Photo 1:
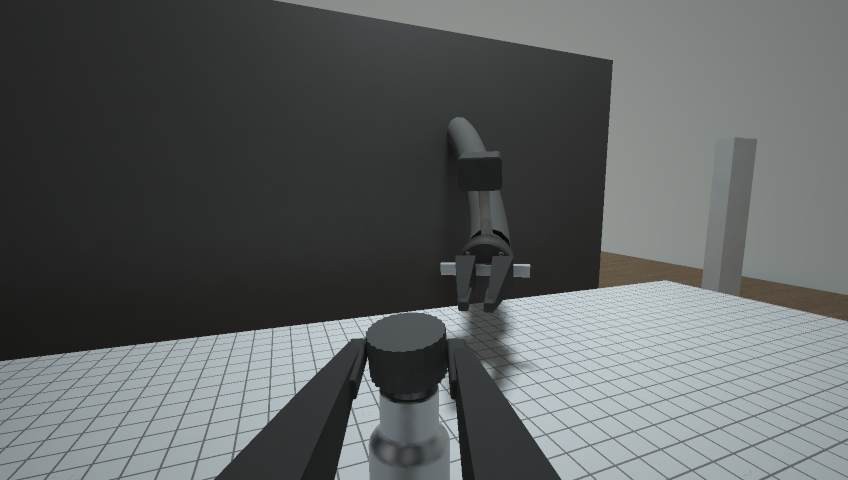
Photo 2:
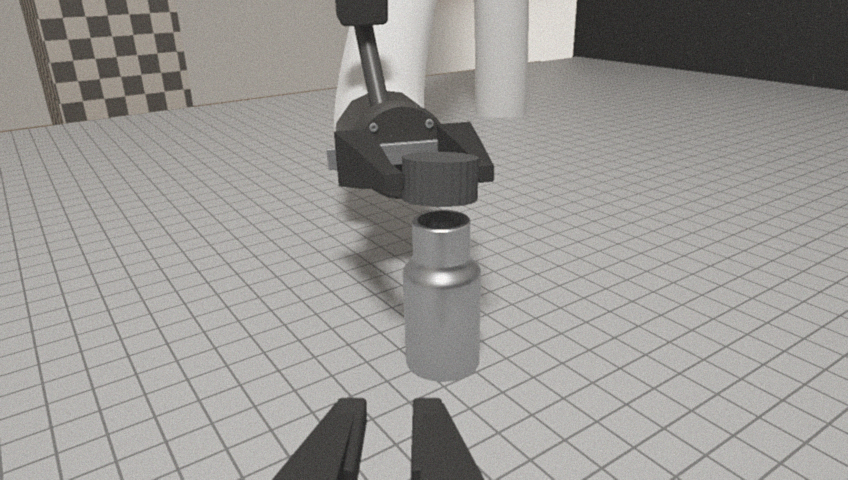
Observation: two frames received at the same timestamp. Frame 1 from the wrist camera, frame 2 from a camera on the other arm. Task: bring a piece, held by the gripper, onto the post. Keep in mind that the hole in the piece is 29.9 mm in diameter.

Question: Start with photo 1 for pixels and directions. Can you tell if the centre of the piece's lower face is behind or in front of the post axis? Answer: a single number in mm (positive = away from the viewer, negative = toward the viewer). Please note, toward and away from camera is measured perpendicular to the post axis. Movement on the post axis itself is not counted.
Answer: -2.0

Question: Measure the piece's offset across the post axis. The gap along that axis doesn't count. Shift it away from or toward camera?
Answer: Away

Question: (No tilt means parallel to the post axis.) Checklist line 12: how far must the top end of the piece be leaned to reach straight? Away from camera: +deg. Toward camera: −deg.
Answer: 7°

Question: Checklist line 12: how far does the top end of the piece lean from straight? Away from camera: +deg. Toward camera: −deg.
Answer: -7°
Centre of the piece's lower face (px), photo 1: (409, 369)
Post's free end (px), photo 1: (409, 386)
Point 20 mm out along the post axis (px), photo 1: (409, 345)
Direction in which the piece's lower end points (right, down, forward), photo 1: [0.06, 0.96, 0.26]
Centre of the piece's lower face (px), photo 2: (439, 199)
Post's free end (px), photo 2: (441, 219)
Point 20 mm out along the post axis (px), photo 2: (440, 179)
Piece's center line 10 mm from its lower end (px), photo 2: (440, 177)
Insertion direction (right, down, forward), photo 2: [0.02, 0.92, 0.40]
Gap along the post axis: 9.6 mm
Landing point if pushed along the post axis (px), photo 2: (439, 218)
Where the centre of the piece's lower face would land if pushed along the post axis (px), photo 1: (409, 388)
